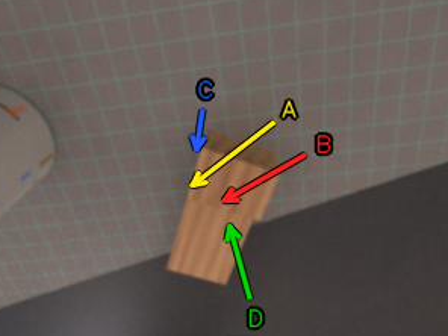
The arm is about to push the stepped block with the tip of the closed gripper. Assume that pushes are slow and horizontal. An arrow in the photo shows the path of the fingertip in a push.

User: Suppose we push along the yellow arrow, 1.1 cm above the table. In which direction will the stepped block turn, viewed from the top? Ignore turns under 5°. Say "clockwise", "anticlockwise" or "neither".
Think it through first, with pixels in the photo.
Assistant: The push goes from [273, 122] to [192, 185].
In the photo, it goes mostly left.
The center of mass is at [222, 203].
The push's line passes above the center of mass.
Pushing left, above the center of mass, turns it counterclockwise.
Answer: anticlockwise
